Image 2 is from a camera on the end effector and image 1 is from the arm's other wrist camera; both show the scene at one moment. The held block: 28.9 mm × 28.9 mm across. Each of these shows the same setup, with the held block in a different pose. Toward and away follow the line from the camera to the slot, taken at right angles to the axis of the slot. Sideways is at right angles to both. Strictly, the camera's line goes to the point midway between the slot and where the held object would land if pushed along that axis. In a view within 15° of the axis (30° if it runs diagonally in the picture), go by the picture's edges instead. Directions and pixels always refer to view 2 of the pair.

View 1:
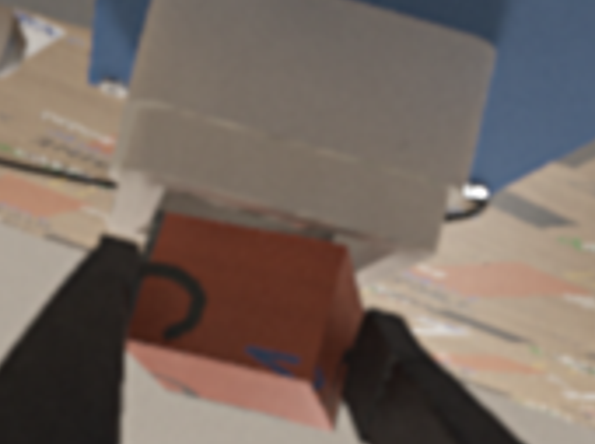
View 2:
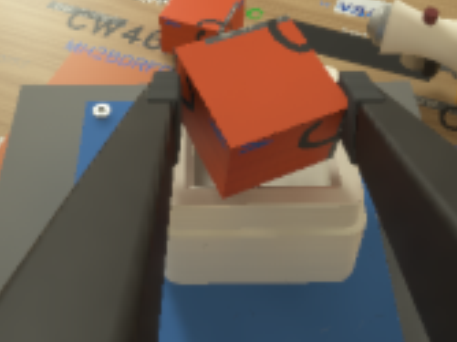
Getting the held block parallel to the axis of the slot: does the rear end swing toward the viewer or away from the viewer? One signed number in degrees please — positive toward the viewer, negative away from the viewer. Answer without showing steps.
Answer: -6

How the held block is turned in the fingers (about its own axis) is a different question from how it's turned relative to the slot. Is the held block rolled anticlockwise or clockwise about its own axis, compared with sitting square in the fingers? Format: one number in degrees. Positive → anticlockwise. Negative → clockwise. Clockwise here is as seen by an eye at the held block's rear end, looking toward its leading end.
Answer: 25

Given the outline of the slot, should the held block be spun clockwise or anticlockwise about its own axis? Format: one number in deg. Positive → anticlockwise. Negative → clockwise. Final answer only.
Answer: -24

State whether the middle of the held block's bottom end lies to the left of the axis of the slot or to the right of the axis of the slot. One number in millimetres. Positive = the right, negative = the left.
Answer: -1.9

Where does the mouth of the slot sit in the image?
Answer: (258, 129)

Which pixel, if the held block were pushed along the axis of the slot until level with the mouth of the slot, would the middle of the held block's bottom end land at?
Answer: (249, 140)

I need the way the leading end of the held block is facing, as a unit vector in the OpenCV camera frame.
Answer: [-0.07, 0.61, 0.79]

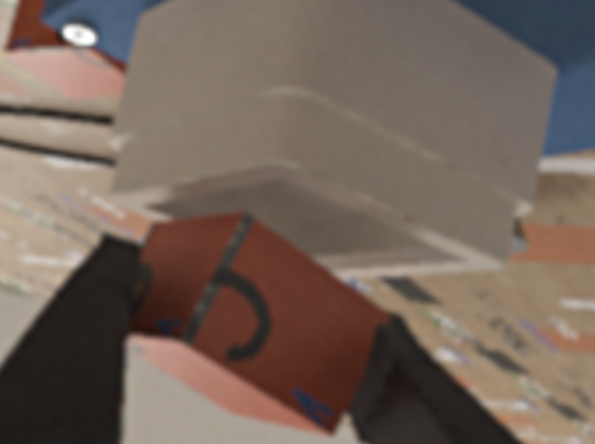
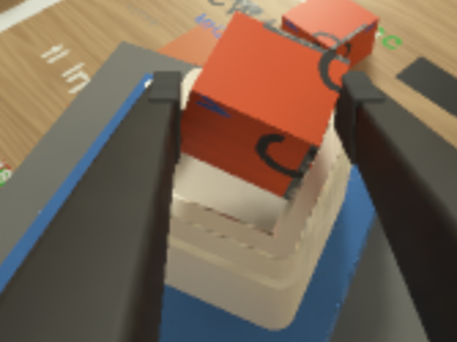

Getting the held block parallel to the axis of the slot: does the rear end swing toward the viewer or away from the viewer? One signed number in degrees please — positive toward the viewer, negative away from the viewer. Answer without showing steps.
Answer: 0

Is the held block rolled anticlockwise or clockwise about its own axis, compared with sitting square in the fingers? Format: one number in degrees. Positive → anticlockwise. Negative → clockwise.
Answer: -21

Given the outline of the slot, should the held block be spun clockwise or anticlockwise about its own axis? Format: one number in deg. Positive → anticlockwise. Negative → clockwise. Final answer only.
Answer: -5

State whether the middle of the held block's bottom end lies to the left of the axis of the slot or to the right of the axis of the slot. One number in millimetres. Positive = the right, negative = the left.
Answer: 3.3

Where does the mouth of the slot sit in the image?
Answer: (235, 151)

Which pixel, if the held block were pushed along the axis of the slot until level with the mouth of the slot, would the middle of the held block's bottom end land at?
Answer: (249, 146)

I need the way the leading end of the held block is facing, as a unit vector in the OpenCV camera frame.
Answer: [-0.22, 0.64, 0.73]

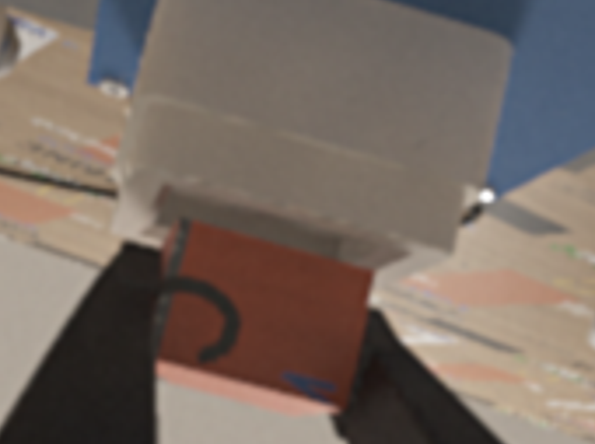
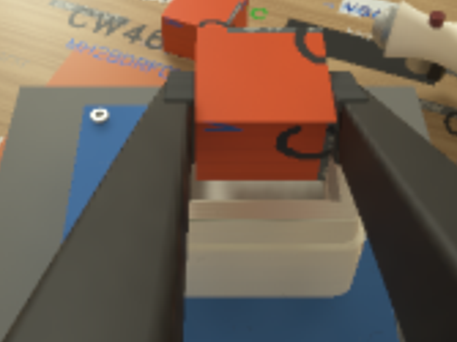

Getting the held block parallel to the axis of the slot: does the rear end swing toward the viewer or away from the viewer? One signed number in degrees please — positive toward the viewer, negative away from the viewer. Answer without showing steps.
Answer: 0

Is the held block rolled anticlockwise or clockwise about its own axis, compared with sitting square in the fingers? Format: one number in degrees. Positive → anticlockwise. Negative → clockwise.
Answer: 0

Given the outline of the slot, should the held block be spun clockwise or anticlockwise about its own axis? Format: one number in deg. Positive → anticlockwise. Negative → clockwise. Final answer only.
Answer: 0

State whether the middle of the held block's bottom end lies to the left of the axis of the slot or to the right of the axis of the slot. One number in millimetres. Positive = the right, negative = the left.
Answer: 0.0

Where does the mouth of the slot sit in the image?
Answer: (256, 140)

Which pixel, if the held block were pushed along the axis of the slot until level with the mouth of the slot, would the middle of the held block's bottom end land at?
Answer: (256, 140)

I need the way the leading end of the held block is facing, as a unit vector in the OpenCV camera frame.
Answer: [0.00, 0.68, 0.73]

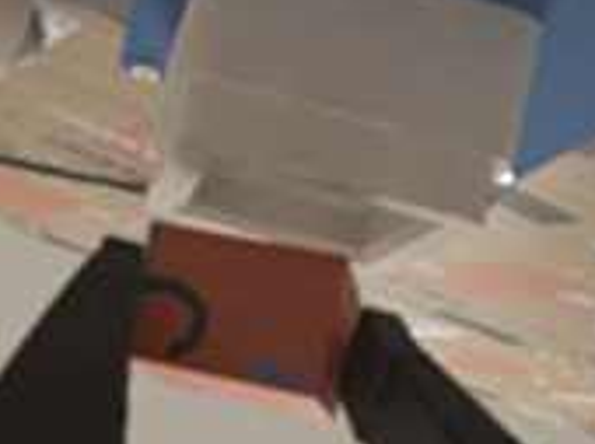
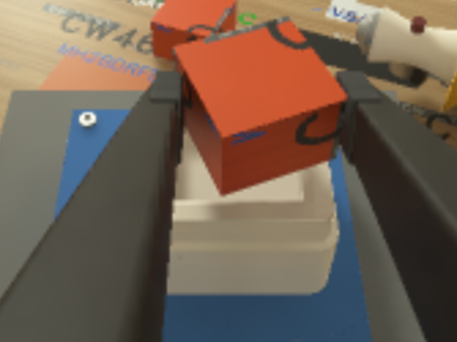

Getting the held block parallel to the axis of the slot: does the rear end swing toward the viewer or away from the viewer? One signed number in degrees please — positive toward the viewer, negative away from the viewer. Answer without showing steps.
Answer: 0

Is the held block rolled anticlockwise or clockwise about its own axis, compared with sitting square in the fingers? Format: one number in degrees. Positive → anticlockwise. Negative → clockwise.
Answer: 22

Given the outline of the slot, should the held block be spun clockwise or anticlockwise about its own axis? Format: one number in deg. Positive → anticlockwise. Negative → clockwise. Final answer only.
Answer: -22

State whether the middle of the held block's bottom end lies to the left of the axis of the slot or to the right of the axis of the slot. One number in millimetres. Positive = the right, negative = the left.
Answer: 4.3

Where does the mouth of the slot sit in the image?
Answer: (235, 144)

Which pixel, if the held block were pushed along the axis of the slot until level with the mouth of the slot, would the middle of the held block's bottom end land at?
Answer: (251, 156)

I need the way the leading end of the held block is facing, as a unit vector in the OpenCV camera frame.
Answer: [0.00, 0.68, 0.73]

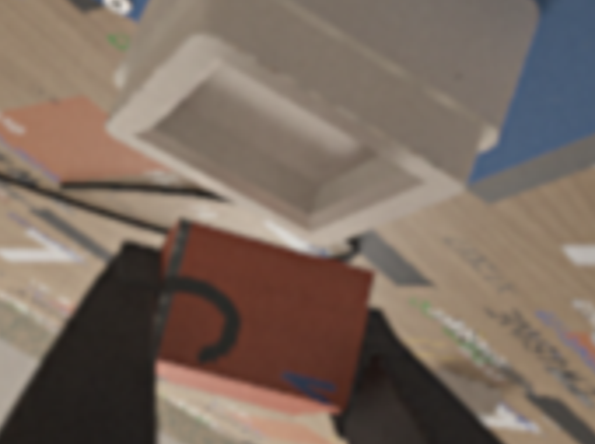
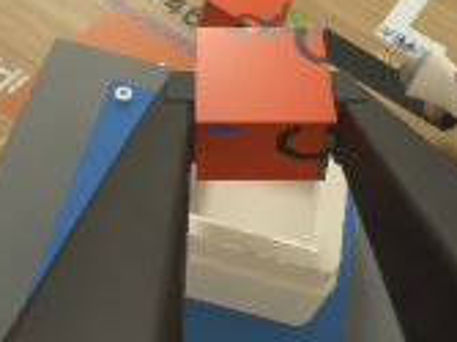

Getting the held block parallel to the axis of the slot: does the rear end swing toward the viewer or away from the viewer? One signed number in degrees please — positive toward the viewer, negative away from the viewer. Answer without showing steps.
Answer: 3

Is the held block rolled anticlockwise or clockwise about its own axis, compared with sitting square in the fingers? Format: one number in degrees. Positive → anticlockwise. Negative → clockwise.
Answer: 0

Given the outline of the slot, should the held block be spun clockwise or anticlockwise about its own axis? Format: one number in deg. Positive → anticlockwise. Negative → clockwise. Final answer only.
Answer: -12

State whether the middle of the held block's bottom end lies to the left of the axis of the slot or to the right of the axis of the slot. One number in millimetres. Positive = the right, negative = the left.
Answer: -4.4

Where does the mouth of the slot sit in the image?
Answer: (261, 171)

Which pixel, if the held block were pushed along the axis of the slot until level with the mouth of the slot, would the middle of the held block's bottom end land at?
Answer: (244, 168)

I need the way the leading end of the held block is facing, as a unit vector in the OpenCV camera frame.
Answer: [0.00, 0.68, 0.73]

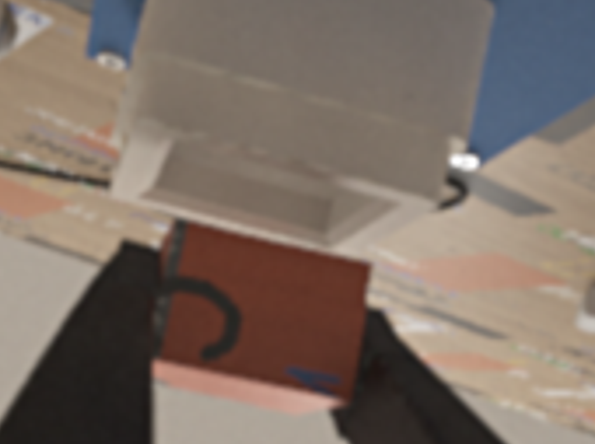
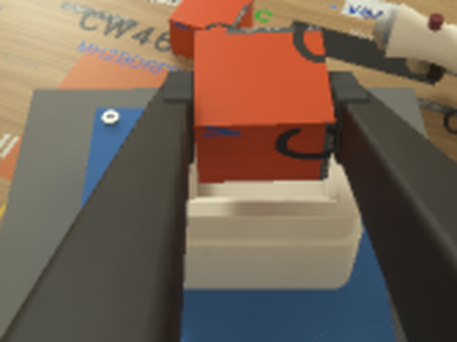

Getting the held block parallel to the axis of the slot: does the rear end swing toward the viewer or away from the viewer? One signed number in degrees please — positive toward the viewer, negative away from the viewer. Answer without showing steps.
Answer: -1

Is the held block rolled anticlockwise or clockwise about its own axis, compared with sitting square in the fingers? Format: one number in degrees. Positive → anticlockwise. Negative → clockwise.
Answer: 0

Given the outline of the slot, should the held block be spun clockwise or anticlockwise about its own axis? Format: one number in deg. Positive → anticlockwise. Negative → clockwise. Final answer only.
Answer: 0

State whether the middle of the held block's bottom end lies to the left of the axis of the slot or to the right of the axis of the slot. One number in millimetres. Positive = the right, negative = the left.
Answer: 0.0

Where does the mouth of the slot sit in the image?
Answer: (259, 142)

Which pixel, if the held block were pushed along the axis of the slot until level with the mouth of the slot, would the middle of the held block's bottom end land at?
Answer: (257, 160)

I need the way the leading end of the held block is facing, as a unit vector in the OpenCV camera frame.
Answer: [0.05, 0.66, 0.75]
